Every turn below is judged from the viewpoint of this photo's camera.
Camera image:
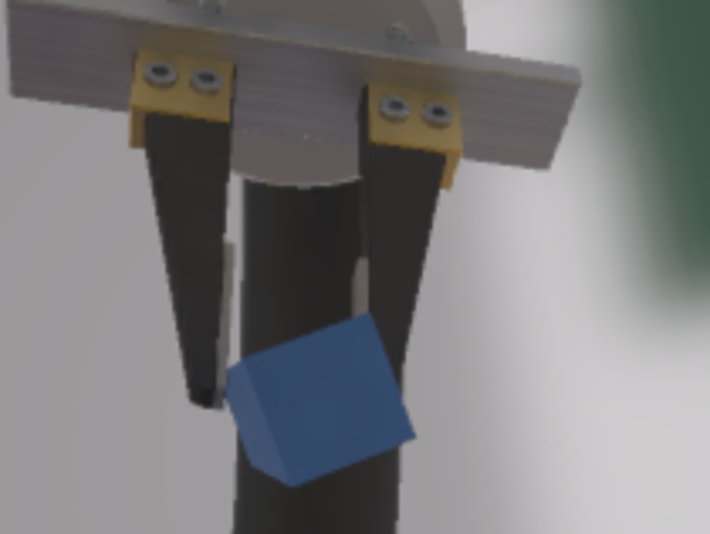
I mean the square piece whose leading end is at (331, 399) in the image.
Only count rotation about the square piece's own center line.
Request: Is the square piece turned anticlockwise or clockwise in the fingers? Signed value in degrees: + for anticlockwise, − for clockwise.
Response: +26
